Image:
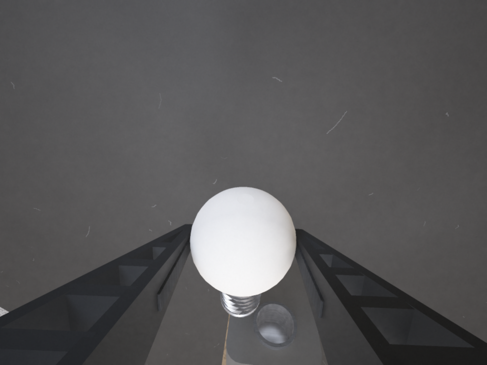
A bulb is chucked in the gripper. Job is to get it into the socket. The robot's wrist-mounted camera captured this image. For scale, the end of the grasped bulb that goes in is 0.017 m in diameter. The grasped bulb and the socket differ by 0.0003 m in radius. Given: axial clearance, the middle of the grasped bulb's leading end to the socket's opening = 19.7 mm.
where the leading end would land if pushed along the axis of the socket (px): [238, 321]
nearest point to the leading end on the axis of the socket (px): [280, 298]
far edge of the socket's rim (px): [276, 304]
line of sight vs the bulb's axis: 27 deg
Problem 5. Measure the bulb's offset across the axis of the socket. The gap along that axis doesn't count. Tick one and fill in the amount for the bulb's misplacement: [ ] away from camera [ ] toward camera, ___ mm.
Toward camera, 3.2 mm
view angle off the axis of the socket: 28 deg
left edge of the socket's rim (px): [256, 318]
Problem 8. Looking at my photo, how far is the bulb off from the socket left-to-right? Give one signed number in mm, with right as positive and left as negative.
-16.8 mm
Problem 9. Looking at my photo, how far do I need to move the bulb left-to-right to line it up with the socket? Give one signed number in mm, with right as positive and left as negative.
+16.8 mm
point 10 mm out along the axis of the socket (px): [277, 310]
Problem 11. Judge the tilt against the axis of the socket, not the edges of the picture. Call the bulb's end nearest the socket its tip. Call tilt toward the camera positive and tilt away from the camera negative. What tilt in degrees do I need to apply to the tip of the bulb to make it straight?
+4°
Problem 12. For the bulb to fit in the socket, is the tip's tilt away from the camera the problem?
Yes
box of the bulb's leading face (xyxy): [222, 280, 258, 316]
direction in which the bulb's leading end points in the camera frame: [-0.04, 0.81, 0.59]
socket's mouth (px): [275, 322]
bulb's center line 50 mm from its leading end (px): [244, 209]
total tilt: 4 deg
